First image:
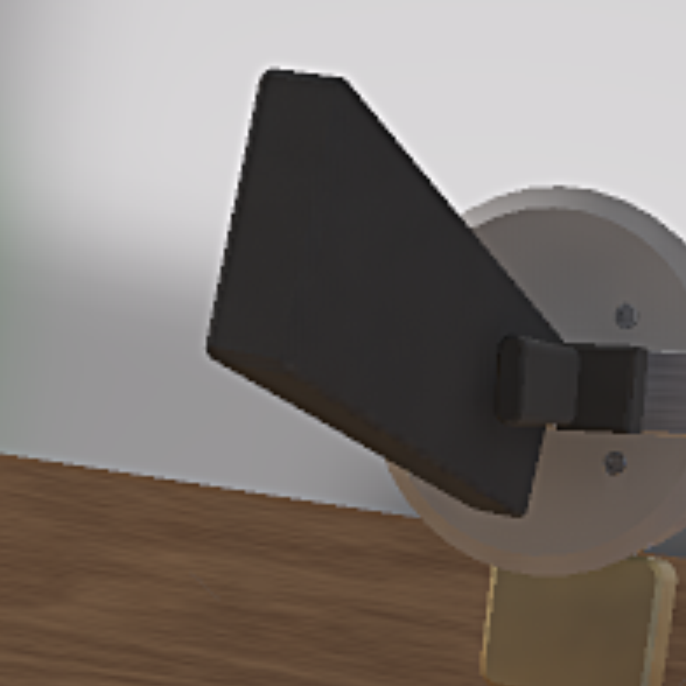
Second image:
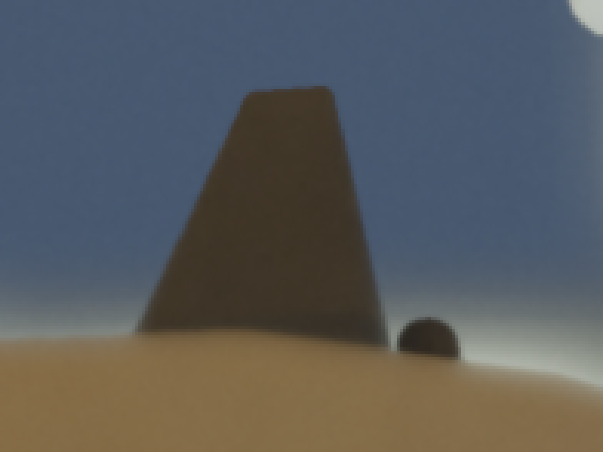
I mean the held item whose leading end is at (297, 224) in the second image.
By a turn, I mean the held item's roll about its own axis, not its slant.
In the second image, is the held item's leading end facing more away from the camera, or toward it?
Away

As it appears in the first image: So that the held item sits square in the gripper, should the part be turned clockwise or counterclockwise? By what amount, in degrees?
Counterclockwise, 6.9 degrees

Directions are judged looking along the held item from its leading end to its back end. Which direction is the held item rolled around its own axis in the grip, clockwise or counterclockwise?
Clockwise
